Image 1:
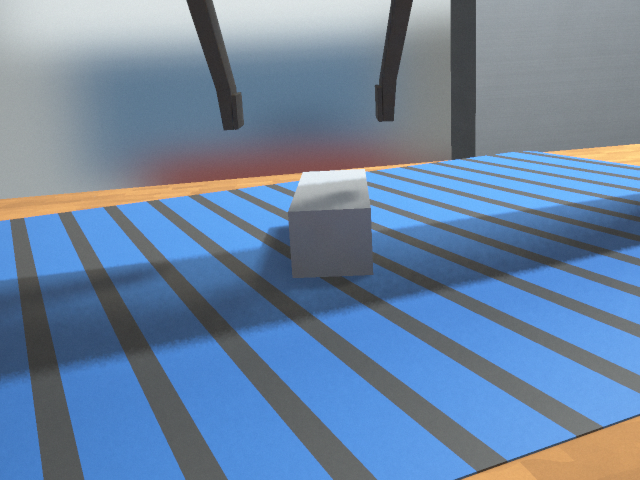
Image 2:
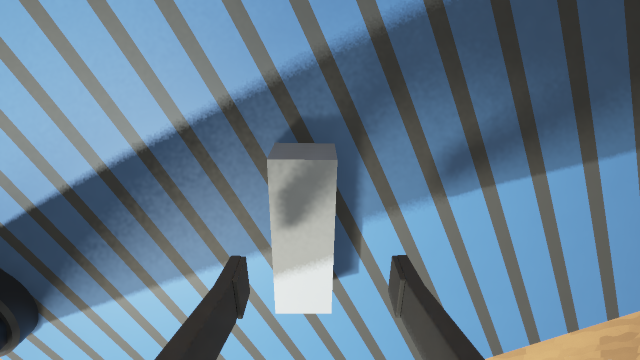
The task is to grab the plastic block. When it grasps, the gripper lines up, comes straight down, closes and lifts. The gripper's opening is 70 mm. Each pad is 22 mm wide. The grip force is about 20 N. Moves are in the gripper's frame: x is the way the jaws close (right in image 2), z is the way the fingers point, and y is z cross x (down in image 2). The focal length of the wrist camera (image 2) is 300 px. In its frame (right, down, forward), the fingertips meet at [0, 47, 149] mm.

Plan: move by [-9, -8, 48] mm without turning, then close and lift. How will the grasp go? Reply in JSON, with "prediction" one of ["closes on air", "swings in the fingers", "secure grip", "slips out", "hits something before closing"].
{"prediction": "secure grip"}

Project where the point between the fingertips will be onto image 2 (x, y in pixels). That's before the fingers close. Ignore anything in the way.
[304, 213]

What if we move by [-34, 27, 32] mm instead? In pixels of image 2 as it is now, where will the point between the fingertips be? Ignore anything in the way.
[265, 273]

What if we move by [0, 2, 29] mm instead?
[318, 242]
